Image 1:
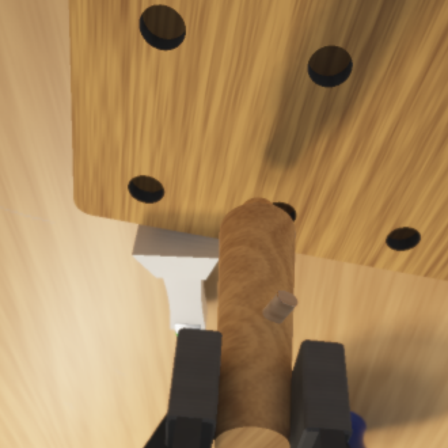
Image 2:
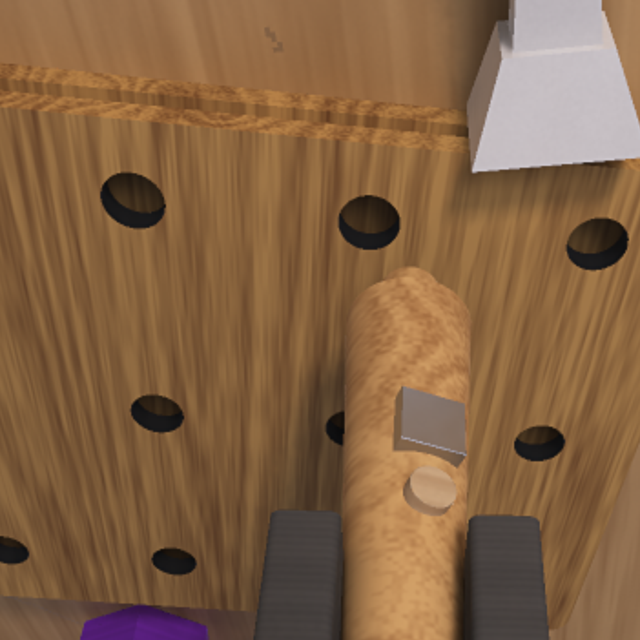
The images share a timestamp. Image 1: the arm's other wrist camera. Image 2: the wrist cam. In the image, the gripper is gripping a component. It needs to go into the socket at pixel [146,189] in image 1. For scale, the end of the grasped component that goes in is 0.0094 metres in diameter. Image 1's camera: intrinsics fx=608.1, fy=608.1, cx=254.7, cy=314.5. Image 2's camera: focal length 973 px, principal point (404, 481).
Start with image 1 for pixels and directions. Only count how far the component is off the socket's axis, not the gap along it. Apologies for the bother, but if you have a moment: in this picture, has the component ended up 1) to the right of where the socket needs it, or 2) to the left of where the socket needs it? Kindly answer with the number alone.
1

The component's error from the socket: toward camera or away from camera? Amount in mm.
Toward camera, 5 mm.

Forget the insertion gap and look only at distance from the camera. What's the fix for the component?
Move it away from the camera.

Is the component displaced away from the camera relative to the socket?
No

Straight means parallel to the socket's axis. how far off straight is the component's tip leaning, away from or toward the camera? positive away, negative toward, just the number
+4°

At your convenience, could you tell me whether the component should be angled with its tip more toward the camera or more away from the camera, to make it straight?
Toward

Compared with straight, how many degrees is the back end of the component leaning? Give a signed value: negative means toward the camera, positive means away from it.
-4°
